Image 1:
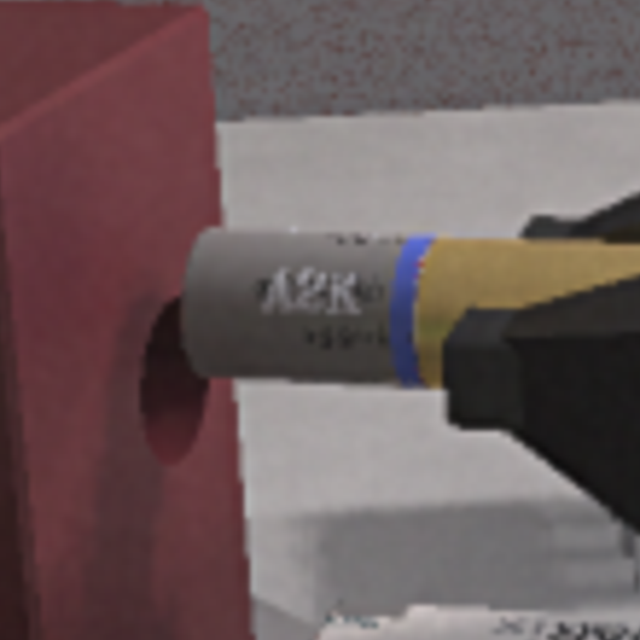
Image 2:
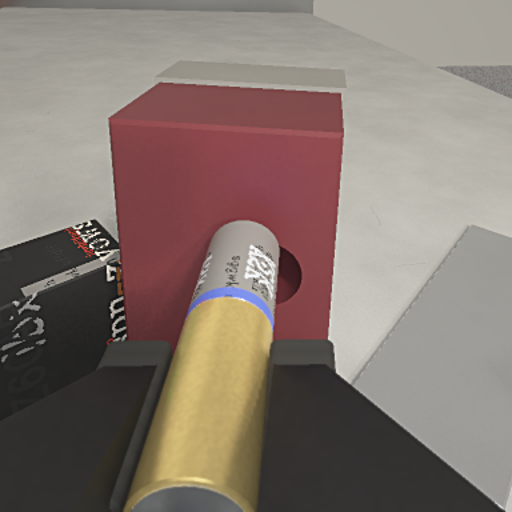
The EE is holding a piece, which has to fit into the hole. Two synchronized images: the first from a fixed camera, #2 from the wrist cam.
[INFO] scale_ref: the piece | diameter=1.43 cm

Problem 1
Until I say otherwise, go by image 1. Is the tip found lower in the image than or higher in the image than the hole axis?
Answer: Higher

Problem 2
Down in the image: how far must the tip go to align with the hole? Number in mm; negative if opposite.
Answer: 7.8

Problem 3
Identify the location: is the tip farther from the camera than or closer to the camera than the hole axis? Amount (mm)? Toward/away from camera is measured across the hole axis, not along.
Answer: Closer, 6.8 mm

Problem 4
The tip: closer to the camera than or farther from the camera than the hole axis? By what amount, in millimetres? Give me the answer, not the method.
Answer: Closer, 6.8 mm

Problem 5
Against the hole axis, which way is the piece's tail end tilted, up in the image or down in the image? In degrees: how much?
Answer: Up, 1.1°

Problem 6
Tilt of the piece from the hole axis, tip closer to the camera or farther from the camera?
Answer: Closer

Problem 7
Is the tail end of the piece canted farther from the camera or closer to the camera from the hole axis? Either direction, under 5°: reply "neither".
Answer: neither
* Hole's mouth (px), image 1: [175, 381]
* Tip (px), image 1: [204, 302]
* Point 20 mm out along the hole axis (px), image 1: [367, 396]
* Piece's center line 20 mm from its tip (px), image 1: [406, 312]
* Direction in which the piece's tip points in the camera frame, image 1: [-0.93, -0.04, 0.37]
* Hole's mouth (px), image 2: [264, 274]
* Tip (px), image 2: [244, 250]
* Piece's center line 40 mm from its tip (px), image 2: [207, 437]
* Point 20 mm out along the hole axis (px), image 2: [250, 343]
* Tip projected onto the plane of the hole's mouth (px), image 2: [249, 235]
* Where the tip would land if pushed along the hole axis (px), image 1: [152, 299]

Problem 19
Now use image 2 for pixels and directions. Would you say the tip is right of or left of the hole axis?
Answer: Left

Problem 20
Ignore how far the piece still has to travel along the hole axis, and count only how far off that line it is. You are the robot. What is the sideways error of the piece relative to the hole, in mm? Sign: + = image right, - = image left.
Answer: -5.5 mm

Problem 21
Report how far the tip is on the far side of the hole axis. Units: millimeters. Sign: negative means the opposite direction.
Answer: -8.8
